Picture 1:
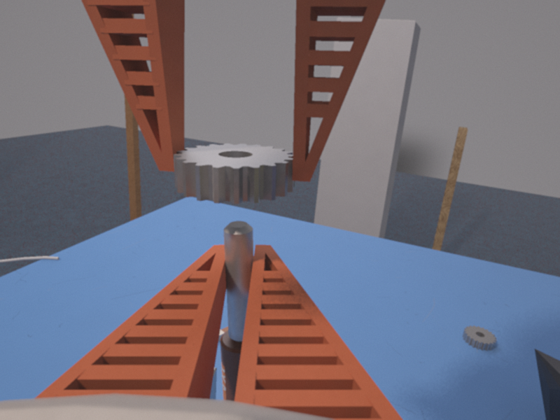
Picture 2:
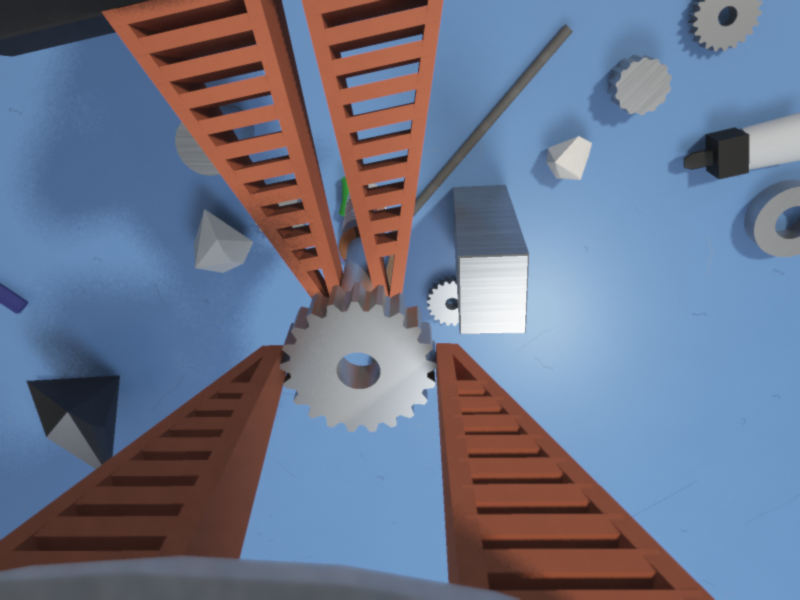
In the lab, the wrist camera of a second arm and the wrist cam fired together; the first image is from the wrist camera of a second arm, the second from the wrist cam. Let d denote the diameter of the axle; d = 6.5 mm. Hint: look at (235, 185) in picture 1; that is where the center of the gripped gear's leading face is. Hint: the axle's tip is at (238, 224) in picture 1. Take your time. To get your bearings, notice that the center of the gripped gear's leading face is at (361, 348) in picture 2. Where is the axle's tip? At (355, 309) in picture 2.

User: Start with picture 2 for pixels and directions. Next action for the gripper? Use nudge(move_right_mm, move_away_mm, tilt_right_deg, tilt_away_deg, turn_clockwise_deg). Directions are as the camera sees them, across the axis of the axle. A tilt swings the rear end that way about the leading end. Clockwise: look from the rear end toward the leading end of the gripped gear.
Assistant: nudge(-1.8, -3.6, 2, 0, 0)

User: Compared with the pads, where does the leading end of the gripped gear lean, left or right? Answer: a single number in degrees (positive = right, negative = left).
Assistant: 0

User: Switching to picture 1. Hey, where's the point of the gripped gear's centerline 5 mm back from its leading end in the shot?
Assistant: (235, 163)

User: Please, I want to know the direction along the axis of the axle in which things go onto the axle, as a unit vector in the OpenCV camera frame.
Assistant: [0.00, 0.95, 0.32]

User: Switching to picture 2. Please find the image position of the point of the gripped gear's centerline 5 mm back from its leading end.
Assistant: (359, 364)

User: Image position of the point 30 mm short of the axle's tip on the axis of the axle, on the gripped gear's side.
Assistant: (344, 411)

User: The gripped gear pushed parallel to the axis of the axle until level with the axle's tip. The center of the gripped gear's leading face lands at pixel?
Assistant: (363, 326)

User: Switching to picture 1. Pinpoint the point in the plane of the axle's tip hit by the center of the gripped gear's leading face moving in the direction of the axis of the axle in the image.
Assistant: (236, 218)
